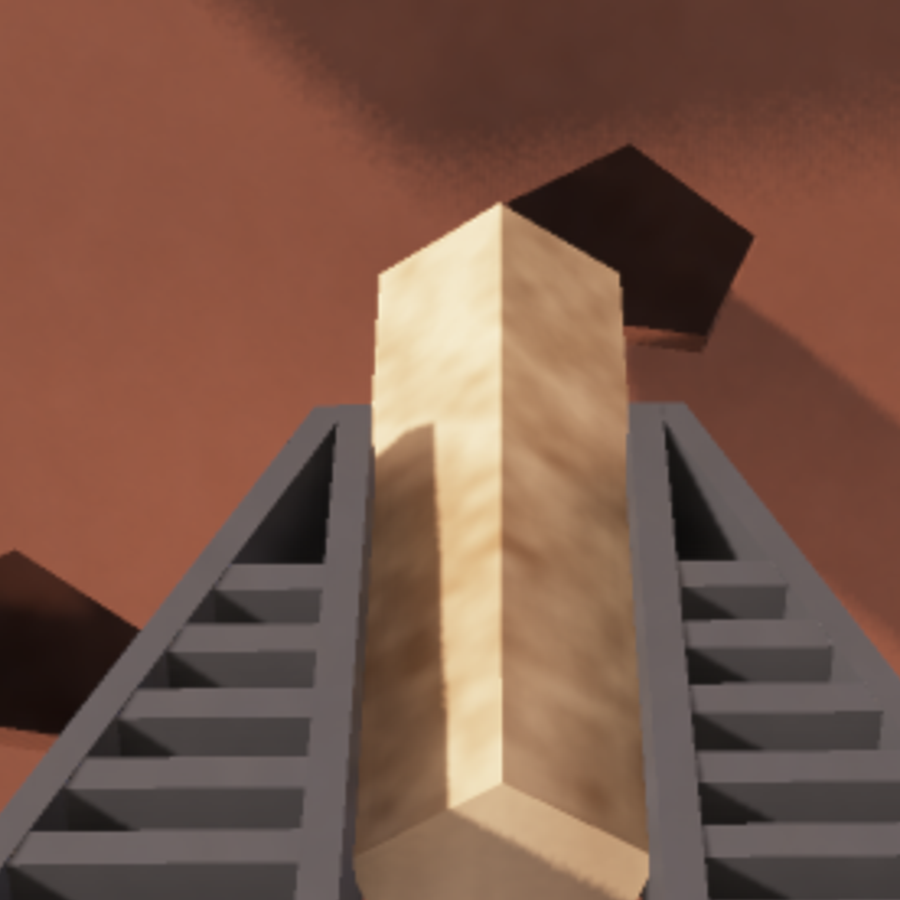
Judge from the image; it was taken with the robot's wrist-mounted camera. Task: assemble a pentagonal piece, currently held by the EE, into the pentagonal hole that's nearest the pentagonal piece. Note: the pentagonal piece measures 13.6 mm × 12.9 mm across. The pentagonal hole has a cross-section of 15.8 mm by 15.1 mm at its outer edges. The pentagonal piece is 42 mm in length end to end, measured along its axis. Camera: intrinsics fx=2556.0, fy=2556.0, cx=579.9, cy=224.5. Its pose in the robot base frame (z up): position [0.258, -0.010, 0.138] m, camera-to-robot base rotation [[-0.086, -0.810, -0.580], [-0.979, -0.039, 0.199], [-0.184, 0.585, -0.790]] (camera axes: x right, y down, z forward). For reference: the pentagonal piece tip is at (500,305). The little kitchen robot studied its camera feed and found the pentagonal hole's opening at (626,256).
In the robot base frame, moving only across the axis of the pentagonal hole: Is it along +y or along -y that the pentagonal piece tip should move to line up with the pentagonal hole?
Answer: -y
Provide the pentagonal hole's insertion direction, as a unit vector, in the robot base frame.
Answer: [0.00, 0.00, -1.00]
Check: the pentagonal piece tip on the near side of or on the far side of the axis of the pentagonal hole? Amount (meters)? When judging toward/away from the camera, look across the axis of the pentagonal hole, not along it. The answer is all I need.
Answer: near side, 0.0012 m
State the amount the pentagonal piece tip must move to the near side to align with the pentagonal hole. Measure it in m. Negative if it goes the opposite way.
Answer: -0.0012
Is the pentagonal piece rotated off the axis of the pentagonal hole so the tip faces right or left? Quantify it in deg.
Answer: left, 11.7°
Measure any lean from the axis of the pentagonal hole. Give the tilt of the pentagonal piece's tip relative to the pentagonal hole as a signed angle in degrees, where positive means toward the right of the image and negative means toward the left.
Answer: -11.7°
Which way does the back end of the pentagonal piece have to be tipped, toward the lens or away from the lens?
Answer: Away from the lens
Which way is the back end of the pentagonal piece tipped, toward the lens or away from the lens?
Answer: Toward the lens
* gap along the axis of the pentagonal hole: 0.0094 m
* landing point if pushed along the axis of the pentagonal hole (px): (532,210)
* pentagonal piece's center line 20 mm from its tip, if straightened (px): (418,544)
